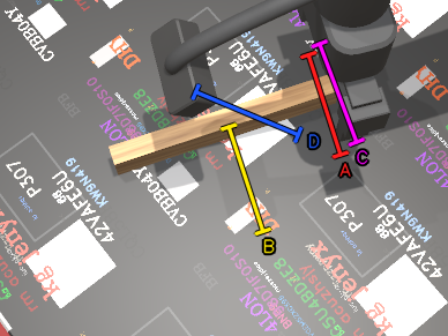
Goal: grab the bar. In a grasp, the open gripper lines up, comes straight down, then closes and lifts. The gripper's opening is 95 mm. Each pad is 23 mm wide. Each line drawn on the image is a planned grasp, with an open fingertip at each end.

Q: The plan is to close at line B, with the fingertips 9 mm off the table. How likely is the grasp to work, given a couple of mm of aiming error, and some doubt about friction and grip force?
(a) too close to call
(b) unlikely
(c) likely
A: b
